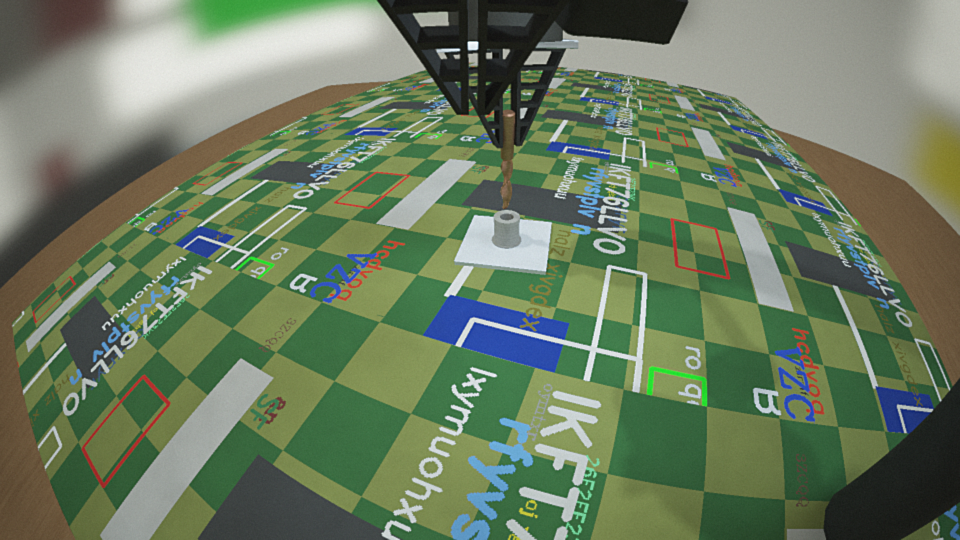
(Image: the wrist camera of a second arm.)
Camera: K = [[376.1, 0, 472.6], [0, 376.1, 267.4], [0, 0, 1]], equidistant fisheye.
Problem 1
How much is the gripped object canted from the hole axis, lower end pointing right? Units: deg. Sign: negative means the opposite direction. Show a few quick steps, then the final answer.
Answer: Lower end at (505,205)
50 mm back along its center line: (507,155)
If it were straight, that would be at (505,148)
The difference has a component of 1.3 px right
At about 1.33 px/mm, that's 1.3 / 1.33 = 1.0 mm
Its top leans asin(1.0 / 50) = 1° that way, so its lower end points left
=> -1
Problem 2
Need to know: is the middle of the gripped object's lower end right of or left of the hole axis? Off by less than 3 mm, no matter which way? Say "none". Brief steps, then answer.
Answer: Lower end at (505,205), hole at (506,216)
Gap along the axis ≈ 8.9 mm
Pushed straight in, it lands at (505,214)
Its miss has a component of 1.1 px left
Scale that way ≈ 1.19 px/mm
Offset = 1.1 / 1.19 = 0.9 mm
=> none
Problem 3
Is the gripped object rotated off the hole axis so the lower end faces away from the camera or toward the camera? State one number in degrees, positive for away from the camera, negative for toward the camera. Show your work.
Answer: If it were straight, the gripped object would be seen about 61° from end-on
It's seen about 49° from end-on
Its top leans 61 - 49 = 12° toward the camera, so its lower end points away from the camera
=> 12
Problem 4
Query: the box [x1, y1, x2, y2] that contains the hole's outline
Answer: [499, 213, 513, 220]
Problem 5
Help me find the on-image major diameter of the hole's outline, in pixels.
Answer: 14 px
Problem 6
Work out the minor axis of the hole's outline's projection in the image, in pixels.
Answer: 7 px
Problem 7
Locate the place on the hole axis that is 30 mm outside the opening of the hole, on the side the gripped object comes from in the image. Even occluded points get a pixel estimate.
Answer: (507,184)
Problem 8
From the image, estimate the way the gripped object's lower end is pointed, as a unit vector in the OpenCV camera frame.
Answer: [0.04, 0.63, 0.77]
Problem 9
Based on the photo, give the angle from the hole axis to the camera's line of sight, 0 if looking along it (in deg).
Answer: 60°
